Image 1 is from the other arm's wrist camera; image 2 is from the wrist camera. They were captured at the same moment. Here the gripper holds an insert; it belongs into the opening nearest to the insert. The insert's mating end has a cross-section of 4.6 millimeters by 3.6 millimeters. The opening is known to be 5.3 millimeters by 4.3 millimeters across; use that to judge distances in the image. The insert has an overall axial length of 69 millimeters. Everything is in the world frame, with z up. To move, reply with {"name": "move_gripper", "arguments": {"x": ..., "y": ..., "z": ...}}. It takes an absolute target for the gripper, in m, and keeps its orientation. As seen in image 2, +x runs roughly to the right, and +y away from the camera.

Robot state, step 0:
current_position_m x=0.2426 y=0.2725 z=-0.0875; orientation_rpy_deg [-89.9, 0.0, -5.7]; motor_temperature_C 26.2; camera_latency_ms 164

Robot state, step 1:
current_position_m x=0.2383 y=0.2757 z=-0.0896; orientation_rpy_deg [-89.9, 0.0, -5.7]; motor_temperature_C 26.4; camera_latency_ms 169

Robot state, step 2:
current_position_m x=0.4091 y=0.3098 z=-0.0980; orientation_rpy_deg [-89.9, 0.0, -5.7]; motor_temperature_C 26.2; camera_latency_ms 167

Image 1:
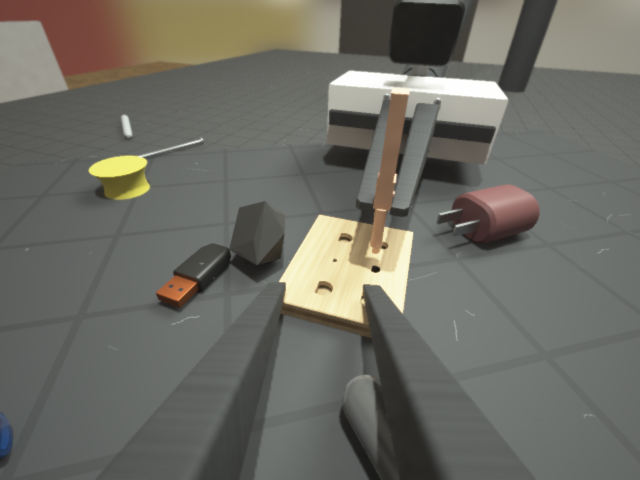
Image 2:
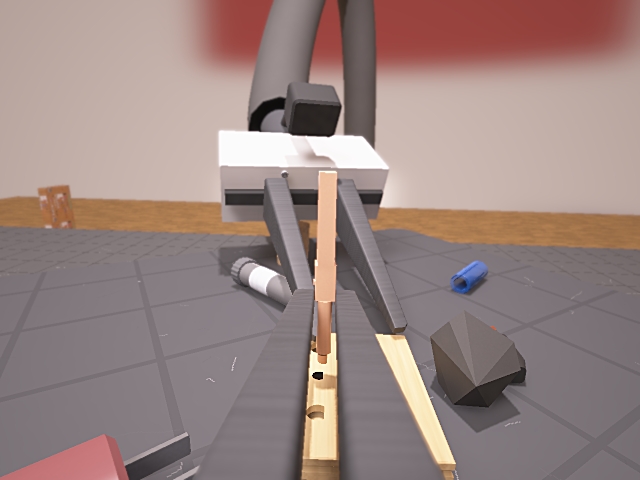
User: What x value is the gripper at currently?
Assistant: 0.4091
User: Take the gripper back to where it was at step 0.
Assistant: {"name": "move_gripper", "arguments": {"x": 0.2426, "y": 0.2725, "z": -0.0875}}
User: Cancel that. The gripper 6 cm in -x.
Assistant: {"name": "move_gripper", "arguments": {"x": 0.3491, "y": 0.3098, "z": -0.0980}}
